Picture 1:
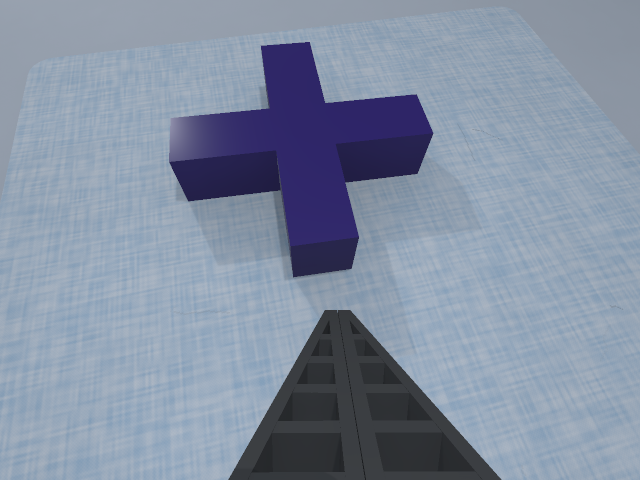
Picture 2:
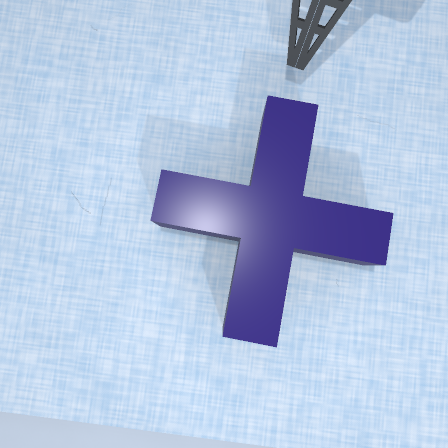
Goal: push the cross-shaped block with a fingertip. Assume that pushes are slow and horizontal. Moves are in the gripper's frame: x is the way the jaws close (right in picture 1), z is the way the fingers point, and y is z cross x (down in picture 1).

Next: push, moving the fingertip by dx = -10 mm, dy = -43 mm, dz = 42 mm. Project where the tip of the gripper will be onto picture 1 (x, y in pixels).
[312, 187]

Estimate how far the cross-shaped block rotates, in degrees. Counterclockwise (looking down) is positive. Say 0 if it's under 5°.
0
